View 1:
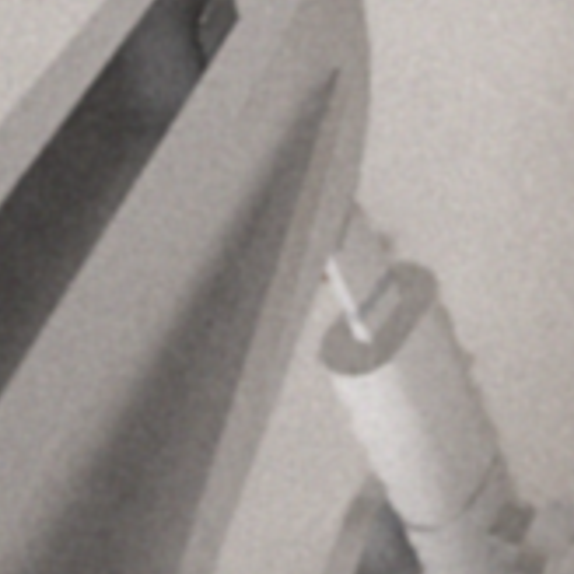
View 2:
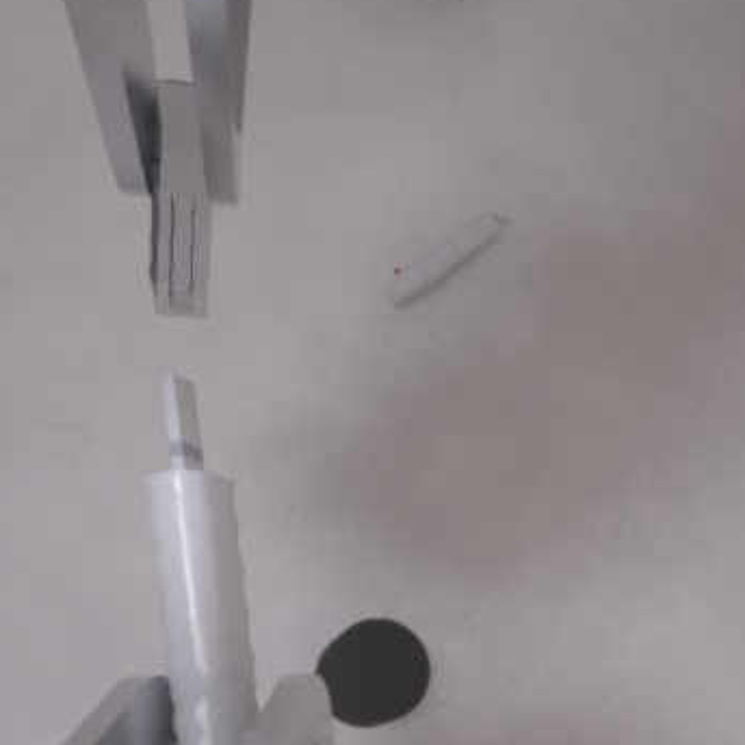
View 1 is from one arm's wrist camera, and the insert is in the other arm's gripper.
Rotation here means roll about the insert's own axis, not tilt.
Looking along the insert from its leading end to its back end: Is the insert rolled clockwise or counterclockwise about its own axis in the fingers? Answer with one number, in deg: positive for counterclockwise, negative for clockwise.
-7.3

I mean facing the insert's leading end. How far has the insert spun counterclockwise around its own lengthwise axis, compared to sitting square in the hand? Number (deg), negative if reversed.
-7.3

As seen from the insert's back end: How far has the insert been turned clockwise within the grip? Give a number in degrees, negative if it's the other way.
-7.3
